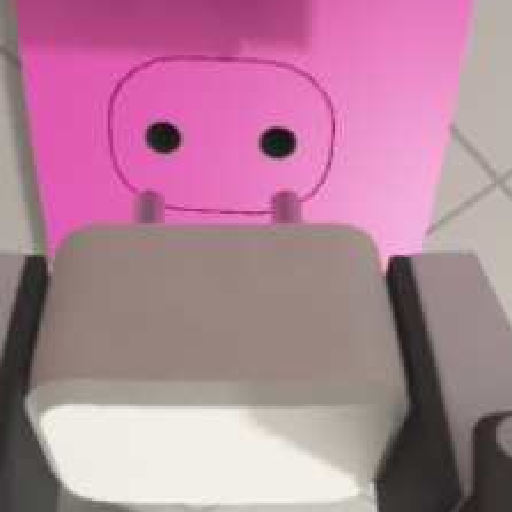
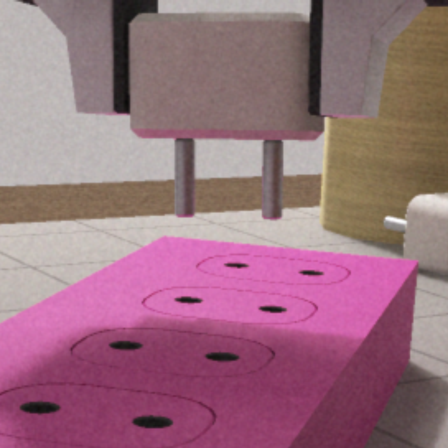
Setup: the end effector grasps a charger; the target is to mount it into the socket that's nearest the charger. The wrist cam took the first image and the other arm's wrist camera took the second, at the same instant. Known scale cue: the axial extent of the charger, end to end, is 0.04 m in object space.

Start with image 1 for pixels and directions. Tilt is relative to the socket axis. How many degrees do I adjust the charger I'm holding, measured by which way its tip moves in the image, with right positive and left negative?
4.2°
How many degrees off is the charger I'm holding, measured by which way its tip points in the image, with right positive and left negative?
-4.2°
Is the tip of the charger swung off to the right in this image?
No.
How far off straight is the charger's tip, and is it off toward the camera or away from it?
5.5°, toward the camera
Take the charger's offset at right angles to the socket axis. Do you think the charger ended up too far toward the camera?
Yes
